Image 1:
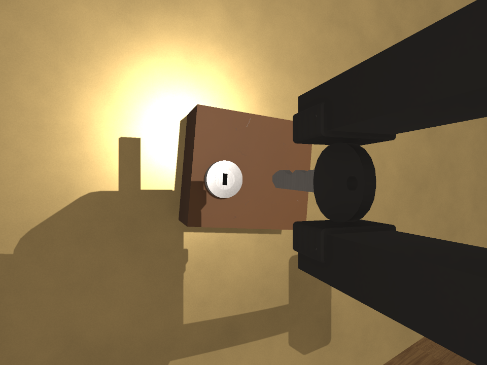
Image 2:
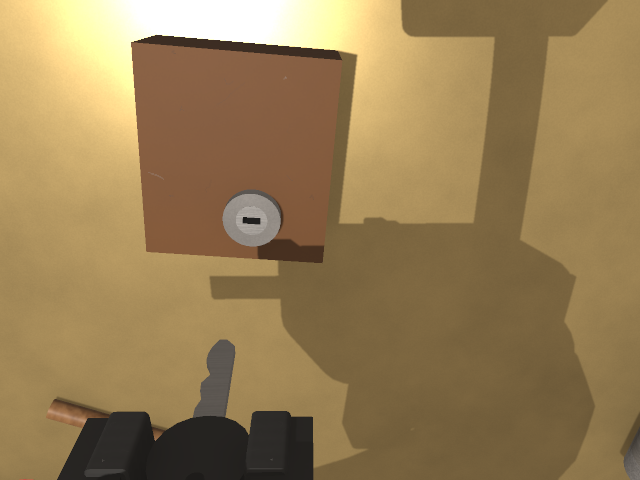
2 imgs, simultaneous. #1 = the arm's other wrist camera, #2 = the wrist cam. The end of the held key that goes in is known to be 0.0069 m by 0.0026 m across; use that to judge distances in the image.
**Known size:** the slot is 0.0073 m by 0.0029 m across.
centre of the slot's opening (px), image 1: (225, 179)
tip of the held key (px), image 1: (275, 178)
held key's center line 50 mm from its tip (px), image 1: (369, 184)
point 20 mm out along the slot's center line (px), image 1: (235, 179)
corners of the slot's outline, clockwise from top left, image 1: (223, 173), (227, 173), (226, 185), (222, 184)
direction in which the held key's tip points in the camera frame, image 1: [-0.36, -0.04, 0.93]
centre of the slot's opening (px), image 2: (251, 220)
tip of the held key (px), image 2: (223, 343)
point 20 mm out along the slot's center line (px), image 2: (246, 242)
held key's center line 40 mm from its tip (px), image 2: (200, 461)
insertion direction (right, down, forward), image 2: [-0.02, -0.44, 0.90]
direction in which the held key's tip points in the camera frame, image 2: [-0.05, -0.44, 0.90]
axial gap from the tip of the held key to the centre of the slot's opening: 77 mm
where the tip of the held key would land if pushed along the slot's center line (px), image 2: (251, 228)
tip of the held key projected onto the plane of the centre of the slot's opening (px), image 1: (219, 178)
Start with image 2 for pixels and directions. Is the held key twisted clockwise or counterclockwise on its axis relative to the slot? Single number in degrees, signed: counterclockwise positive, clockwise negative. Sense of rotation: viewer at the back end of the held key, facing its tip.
4.6
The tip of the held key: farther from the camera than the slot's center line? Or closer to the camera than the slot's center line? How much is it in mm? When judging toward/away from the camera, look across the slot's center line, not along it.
farther, 3 mm
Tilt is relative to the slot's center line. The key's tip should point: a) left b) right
b
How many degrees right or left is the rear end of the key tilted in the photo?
1.6° right.
